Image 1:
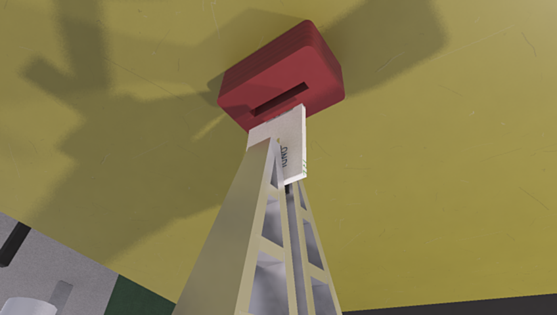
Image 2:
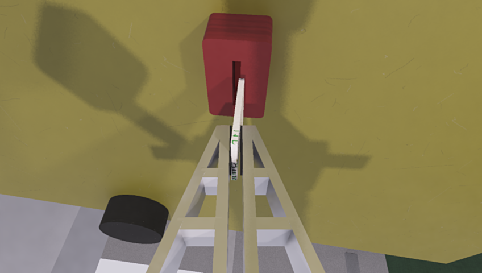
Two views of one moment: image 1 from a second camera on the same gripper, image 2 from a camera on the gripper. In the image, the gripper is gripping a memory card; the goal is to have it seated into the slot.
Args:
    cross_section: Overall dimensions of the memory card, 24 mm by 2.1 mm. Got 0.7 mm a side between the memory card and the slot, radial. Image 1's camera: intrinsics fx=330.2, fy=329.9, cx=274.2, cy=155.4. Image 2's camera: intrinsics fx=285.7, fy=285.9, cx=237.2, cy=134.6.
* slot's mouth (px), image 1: (277, 100)
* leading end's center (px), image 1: (276, 118)
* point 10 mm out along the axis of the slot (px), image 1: (276, 117)
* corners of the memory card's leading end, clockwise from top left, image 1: (249, 129), (302, 102), (305, 106), (252, 133)
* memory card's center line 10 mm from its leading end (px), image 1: (274, 137)
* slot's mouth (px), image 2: (236, 85)
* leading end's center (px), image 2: (241, 100)
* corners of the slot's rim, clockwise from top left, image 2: (232, 60), (240, 61), (240, 105), (232, 105)
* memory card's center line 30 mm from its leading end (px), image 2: (234, 159)
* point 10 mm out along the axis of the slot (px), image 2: (234, 101)
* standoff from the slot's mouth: 6.5 mm
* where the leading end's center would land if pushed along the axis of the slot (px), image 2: (242, 89)
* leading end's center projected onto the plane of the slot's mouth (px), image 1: (277, 107)
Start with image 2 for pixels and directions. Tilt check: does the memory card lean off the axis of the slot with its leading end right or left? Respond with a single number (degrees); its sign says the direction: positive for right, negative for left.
0
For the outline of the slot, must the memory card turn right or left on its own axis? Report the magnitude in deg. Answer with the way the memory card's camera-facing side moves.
0°
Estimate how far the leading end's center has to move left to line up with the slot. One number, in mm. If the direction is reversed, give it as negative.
2.9
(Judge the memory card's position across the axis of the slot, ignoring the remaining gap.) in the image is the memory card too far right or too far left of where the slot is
too far right
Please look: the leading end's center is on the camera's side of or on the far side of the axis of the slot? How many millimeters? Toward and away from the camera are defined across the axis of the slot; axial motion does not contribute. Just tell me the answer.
far side, 2.0 mm
